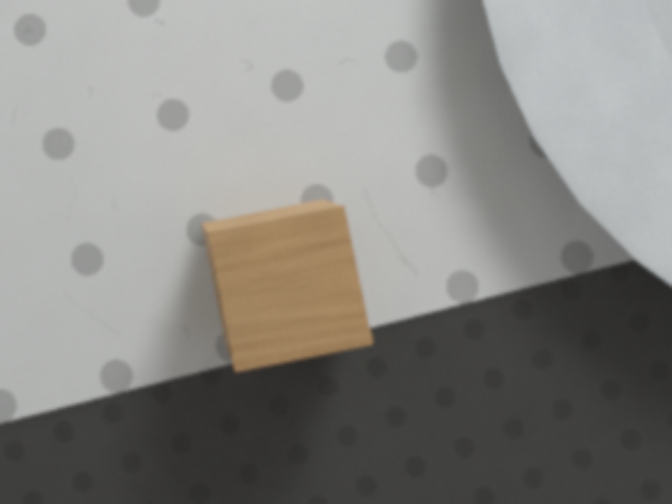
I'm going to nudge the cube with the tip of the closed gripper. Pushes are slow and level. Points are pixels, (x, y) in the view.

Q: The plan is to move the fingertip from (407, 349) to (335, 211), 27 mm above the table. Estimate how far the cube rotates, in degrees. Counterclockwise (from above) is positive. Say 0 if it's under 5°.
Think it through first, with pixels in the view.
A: In the view, it goes mostly up.
The center of mass is at (281, 279). Projected to the push's height, it's at (286, 284).
The push's line passes right of the center of mass.
Pushing up, right of the center of mass, turns it counterclockwise.
Answer: 12
